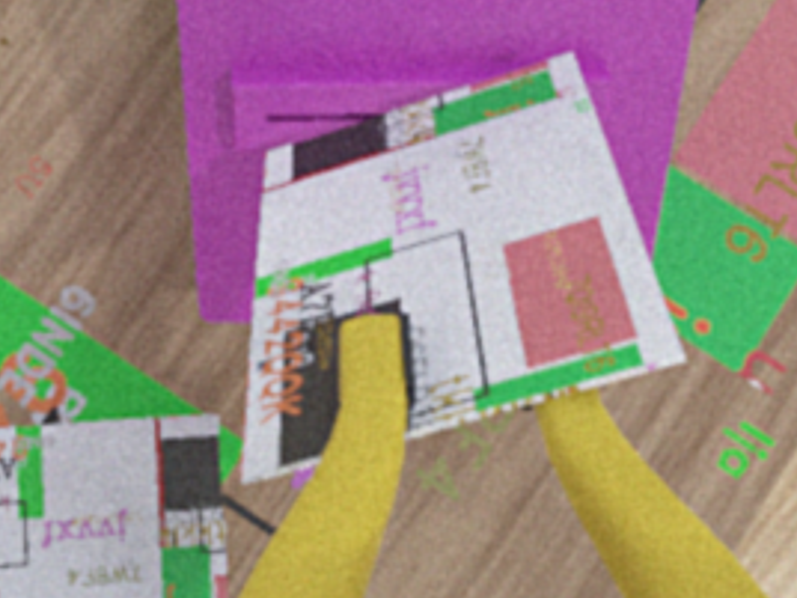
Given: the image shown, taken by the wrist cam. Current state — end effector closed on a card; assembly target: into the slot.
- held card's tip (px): (416, 105)
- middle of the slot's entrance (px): (421, 116)
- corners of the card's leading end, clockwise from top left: (274, 149), (563, 54), (565, 59), (275, 154)
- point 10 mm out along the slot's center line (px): (426, 145)
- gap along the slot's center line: 7.6 mm
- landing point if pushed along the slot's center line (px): (413, 83)
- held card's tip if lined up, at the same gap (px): (425, 137)
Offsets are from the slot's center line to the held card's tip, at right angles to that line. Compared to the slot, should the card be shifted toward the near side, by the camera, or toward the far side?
Toward the far side, 6.5 mm.
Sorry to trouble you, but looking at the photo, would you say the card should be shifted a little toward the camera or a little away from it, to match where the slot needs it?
away
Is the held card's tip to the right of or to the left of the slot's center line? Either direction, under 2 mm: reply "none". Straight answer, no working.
none
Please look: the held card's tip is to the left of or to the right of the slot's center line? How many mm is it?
0.4 mm left
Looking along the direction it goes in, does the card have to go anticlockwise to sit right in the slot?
No
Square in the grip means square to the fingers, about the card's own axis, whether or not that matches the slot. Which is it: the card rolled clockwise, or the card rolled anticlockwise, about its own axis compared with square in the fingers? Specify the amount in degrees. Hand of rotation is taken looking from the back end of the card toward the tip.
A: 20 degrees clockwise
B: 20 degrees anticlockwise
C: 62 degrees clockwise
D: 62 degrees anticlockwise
B
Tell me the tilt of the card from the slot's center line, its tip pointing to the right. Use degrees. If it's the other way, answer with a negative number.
1
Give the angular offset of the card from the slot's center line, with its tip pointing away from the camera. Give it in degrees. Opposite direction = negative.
4
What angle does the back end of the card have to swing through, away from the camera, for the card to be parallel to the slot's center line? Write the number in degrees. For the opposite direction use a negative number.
4
